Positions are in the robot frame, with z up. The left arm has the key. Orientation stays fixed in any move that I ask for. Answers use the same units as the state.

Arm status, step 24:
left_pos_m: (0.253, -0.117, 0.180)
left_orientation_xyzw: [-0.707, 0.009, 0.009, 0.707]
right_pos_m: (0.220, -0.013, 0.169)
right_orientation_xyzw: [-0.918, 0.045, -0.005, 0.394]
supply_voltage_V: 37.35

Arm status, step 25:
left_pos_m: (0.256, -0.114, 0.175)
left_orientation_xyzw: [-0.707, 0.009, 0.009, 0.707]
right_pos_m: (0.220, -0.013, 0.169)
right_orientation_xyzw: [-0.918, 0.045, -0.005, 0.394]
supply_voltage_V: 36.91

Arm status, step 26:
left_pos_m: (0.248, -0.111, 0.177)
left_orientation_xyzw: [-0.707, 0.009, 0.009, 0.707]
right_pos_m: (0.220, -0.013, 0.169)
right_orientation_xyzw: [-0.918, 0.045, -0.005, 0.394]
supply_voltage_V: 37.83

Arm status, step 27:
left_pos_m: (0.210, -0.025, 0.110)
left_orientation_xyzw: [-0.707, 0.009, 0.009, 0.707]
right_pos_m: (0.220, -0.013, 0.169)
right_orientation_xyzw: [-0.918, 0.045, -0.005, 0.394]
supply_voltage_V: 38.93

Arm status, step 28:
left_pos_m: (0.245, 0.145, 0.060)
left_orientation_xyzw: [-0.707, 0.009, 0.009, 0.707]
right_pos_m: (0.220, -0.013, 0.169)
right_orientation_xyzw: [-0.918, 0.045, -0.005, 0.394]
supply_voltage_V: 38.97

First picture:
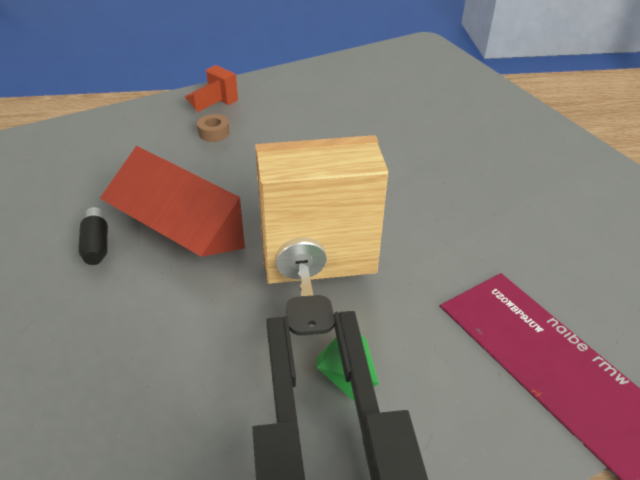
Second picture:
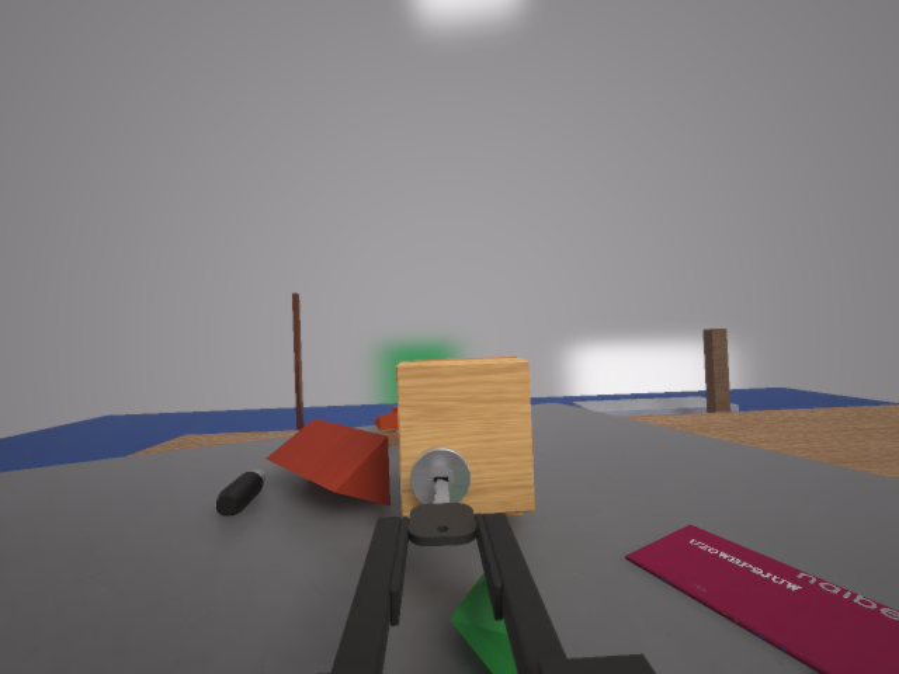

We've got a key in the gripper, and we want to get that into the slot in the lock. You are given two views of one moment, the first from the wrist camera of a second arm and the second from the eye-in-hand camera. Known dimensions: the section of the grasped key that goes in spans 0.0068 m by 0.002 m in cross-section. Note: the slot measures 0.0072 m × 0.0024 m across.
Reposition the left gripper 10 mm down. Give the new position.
(0.245, 0.145, 0.050)
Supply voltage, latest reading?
38.97 V
